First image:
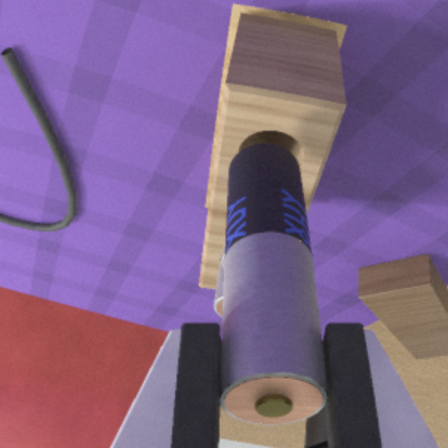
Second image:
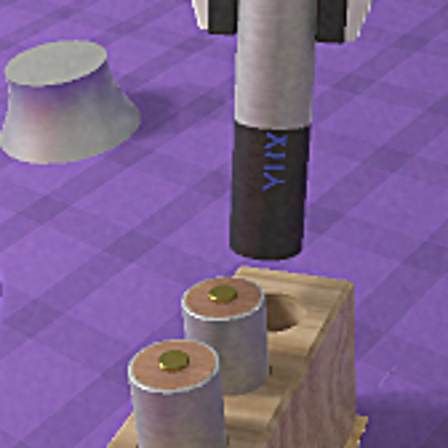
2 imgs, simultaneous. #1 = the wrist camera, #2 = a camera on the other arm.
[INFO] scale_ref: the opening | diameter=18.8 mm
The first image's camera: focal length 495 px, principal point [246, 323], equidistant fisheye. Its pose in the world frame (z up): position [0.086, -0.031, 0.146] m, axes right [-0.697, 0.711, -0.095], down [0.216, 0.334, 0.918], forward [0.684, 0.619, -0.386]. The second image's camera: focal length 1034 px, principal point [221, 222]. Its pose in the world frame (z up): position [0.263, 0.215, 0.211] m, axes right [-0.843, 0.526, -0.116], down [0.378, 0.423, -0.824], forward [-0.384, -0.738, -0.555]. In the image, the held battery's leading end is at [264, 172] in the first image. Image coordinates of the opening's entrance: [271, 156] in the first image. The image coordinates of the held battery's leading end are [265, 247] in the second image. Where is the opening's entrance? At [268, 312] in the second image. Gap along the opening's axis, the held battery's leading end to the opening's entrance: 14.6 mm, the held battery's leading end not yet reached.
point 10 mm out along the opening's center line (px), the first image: [269, 179]
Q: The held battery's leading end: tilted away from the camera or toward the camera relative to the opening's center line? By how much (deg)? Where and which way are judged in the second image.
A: toward, 6°
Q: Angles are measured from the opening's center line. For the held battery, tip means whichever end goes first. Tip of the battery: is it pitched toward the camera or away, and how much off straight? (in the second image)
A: Toward, 6°
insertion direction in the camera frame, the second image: [0.07, 0.89, 0.46]
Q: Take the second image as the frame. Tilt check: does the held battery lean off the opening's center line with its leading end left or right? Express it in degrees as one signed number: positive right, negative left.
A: -6
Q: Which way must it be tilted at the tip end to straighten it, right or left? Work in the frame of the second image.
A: right
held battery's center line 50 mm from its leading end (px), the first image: [271, 331]
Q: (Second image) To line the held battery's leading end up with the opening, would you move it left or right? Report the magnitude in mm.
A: left, 0.3 mm
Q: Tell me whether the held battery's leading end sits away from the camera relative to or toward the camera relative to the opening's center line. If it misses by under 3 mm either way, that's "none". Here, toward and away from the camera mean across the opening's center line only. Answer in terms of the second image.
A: away
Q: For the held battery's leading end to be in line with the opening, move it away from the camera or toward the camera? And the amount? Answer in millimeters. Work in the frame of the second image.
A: toward, 6.9 mm
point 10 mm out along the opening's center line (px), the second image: [266, 277]
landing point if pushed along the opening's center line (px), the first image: [267, 137]
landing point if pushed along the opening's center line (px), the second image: [268, 297]
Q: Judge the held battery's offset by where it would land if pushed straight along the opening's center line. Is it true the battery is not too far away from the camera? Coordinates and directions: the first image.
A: Yes
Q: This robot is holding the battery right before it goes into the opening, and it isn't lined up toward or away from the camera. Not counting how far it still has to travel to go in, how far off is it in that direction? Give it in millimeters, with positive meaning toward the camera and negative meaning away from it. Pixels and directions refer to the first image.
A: +6.7 mm
